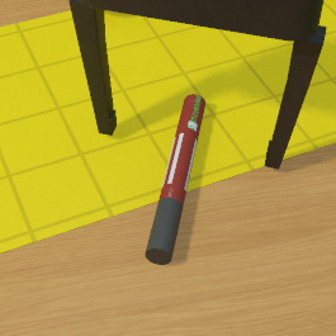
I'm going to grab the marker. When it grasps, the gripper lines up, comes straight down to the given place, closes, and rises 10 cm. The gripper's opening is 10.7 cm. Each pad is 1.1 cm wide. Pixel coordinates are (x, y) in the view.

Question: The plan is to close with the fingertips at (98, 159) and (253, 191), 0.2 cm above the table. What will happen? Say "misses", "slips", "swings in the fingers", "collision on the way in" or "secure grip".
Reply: secure grip
